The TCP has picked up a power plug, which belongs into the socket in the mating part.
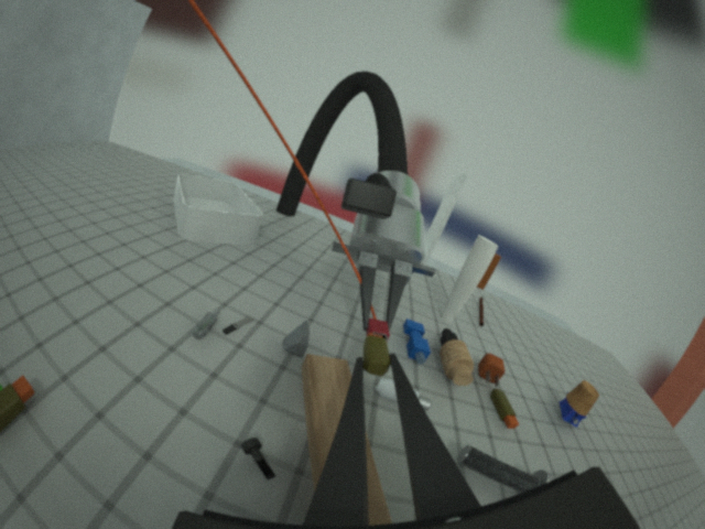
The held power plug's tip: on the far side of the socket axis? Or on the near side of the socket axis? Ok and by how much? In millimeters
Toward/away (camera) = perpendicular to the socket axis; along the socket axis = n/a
1.4 mm to the near side
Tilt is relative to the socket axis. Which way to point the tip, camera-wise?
Toward the camera.
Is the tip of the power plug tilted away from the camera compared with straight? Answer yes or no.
yes
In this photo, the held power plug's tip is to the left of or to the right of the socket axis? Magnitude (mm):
2.8 mm left
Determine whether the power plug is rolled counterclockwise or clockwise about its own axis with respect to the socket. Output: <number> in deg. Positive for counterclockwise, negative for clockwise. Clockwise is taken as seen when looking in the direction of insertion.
1
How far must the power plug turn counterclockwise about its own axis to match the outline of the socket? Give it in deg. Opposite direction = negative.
-1
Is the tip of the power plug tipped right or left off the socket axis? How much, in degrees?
1° right
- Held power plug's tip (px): (374,338)
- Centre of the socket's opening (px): (378,338)
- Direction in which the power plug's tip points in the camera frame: [0.05, -0.11, 0.99]
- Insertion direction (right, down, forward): [0.01, -0.25, 0.97]
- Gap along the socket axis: 1.4 mm
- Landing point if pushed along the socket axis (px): (374,337)
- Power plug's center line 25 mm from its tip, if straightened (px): (376,356)
